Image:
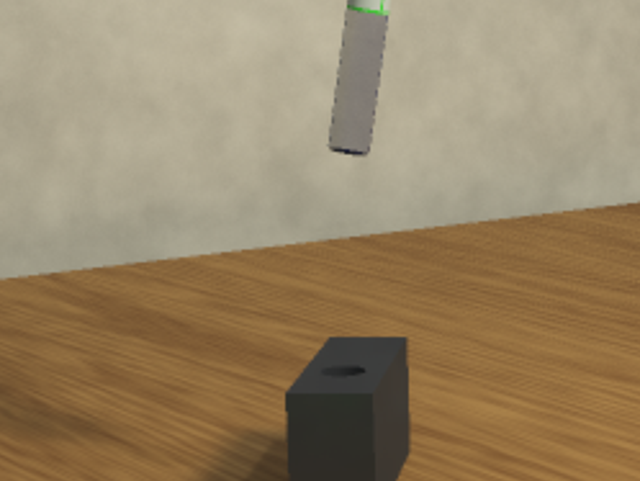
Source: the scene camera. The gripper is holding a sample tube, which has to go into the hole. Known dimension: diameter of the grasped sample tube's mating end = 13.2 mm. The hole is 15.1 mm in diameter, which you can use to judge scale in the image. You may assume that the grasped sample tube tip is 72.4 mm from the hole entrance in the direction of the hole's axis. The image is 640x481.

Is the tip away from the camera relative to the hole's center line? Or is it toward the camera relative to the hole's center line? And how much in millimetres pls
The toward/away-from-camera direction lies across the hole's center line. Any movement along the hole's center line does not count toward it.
Can't tell exactly from this view: probably between 6 mm toward and 10 mm away. A closer look or another angle would help.

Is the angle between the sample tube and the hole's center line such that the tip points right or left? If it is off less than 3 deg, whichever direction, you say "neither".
left

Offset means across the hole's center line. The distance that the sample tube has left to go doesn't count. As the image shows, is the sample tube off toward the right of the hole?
Yes

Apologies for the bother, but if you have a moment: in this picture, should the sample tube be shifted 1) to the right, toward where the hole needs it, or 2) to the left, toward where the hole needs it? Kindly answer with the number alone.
2

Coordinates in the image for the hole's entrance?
(342, 371)

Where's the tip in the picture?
(348, 151)

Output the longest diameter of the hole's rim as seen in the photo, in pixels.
47 px

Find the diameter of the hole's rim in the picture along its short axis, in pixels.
10 px

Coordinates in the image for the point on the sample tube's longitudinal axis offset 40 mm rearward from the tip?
(365, 27)

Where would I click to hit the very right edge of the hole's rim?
(365, 370)

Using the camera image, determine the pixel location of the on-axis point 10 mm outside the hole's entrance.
(341, 341)

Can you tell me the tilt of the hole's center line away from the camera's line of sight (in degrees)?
77 deg

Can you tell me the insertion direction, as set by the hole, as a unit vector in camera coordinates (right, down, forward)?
[0.00, 0.98, 0.22]

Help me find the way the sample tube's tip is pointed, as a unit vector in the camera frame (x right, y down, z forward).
[-0.17, 0.96, 0.20]

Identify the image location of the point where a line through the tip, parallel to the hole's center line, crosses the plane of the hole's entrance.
(355, 372)
